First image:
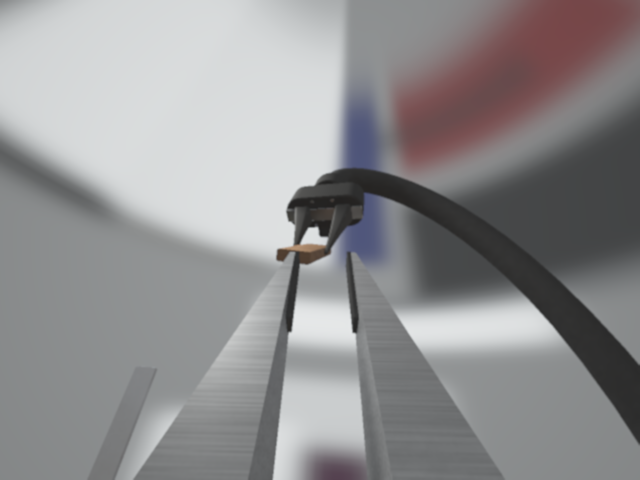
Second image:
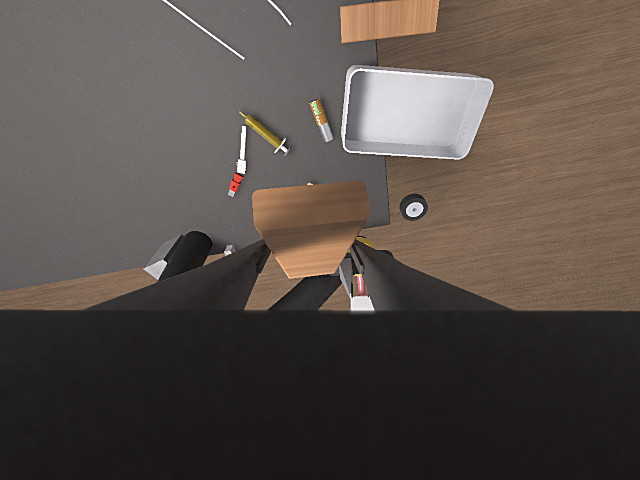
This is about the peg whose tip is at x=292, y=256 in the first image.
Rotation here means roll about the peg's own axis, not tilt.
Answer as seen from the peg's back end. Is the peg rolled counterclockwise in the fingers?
yes
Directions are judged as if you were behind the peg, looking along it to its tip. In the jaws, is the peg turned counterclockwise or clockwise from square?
counterclockwise
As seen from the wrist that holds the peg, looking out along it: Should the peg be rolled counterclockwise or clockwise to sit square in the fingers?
clockwise
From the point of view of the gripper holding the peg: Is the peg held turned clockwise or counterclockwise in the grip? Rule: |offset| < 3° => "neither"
counterclockwise
